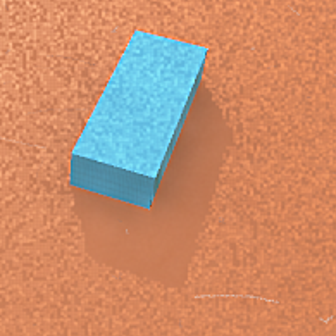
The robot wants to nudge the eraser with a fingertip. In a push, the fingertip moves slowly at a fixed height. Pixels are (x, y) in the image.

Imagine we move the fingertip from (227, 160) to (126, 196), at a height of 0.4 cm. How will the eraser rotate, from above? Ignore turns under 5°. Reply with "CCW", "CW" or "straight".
CW
